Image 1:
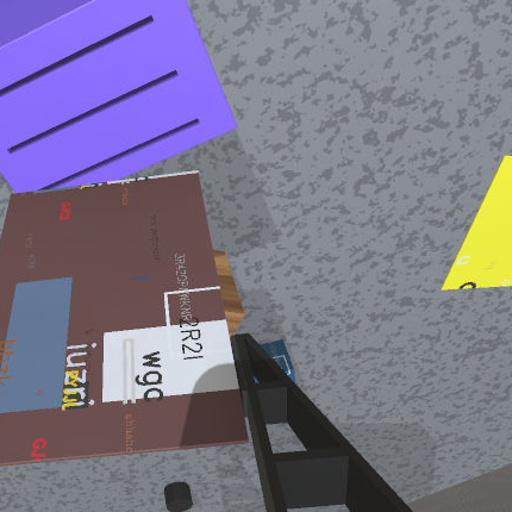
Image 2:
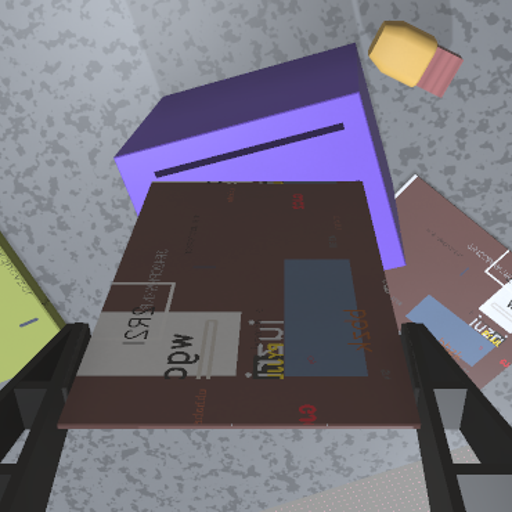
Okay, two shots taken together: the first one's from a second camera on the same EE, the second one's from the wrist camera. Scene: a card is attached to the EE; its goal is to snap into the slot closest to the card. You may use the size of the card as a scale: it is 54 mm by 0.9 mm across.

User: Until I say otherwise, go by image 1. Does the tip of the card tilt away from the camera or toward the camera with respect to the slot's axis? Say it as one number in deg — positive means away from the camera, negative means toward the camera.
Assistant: +2
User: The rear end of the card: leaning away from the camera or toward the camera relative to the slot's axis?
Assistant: toward
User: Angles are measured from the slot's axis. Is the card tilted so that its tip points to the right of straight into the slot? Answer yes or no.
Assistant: yes
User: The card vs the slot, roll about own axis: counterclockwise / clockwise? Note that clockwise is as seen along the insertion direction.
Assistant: clockwise
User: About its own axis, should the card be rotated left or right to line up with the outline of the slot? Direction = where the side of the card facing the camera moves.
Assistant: left
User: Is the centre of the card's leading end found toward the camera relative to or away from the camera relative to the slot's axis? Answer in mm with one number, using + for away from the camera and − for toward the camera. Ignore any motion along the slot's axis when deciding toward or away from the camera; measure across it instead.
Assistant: -2.3
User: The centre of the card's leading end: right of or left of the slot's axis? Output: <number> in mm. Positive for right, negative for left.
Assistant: -4.7
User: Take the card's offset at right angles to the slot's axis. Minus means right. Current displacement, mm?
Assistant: 4.7 mm
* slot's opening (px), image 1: (116, 157)
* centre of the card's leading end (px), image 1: (103, 183)
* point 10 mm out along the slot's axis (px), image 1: (118, 176)
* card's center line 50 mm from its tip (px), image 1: (99, 309)
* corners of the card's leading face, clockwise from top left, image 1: (15, 192), (192, 170), (193, 173), (16, 195)
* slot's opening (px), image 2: (247, 151)
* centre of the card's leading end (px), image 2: (257, 182)
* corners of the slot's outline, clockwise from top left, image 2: (155, 171), (341, 122), (343, 129), (157, 177)
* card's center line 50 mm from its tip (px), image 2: (249, 291)
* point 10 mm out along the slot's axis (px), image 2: (242, 164)
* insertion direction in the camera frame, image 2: [0.08, -0.39, 0.92]
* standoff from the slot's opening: 15.7 mm
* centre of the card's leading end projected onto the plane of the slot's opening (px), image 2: (263, 160)
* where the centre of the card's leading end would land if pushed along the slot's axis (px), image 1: (100, 153)
